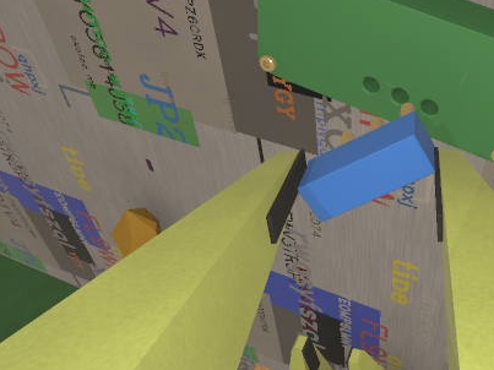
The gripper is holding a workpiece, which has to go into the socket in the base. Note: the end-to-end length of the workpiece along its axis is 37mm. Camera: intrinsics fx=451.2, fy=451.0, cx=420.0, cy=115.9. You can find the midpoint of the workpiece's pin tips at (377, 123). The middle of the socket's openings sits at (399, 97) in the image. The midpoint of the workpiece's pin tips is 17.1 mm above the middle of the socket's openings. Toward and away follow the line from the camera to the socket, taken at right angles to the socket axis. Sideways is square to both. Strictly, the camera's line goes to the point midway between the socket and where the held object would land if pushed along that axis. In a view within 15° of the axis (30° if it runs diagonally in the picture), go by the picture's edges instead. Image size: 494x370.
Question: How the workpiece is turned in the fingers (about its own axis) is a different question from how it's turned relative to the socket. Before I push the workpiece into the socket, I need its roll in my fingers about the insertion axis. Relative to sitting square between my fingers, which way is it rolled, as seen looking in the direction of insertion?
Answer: Counterclockwise
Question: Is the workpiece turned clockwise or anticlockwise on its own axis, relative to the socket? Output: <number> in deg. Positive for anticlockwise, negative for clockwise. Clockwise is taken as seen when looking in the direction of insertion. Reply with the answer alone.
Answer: +42
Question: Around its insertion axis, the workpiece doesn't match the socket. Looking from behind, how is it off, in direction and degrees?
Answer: Counter-clockwise by 42°
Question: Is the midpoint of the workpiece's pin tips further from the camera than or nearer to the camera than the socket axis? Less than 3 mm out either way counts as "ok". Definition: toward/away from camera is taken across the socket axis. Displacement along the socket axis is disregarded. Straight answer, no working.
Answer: ok
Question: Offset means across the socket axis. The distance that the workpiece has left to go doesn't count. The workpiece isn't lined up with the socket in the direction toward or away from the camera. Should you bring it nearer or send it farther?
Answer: Nearer
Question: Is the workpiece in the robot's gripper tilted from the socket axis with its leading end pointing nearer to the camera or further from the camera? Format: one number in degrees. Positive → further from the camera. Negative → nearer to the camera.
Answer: +18
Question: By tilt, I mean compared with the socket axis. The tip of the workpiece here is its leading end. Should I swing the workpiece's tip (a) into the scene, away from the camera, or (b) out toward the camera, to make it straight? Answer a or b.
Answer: b
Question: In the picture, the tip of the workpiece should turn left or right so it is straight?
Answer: right
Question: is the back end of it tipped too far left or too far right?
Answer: right
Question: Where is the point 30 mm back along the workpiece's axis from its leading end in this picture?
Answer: (368, 167)
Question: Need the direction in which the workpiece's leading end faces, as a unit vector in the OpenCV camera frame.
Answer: [0.00, -0.42, 0.91]
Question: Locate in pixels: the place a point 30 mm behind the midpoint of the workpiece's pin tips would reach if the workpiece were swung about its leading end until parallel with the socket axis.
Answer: (337, 177)
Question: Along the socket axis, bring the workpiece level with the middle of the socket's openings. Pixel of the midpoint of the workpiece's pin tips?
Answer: (395, 99)
